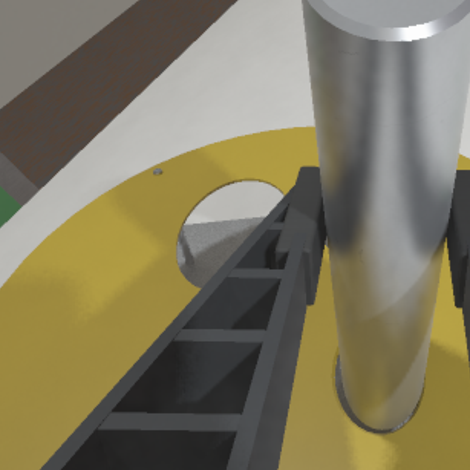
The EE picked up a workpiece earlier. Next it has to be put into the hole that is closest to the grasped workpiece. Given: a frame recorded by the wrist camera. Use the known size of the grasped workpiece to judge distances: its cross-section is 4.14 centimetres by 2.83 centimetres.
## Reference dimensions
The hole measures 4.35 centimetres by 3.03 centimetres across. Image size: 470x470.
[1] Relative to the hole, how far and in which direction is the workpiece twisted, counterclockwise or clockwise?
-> It's twisted 7° clockwise.
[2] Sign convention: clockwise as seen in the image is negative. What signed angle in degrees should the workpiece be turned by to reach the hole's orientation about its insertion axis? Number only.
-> 7
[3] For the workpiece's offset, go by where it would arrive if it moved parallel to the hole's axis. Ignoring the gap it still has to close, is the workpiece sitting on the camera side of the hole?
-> Yes
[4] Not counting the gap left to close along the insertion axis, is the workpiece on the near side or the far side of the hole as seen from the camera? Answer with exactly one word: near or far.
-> near
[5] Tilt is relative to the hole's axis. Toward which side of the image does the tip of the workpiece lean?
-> Left
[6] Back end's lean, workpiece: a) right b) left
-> a
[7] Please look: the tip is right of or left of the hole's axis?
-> right
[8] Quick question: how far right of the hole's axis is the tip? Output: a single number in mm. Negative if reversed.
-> 2
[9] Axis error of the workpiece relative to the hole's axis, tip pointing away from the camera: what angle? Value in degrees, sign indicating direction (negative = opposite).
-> 11
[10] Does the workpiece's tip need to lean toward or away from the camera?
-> It needs to lean toward the camera.
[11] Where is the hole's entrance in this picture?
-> (378, 370)
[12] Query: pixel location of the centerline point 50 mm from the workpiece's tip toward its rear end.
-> (385, 291)
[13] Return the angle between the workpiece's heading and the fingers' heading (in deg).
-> 72°
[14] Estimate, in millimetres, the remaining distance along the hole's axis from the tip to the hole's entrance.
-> 4 mm
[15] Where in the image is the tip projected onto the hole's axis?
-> (377, 364)
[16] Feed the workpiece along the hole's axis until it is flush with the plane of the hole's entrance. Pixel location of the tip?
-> (384, 373)
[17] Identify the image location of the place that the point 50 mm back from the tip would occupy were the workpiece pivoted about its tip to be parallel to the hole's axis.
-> (374, 265)
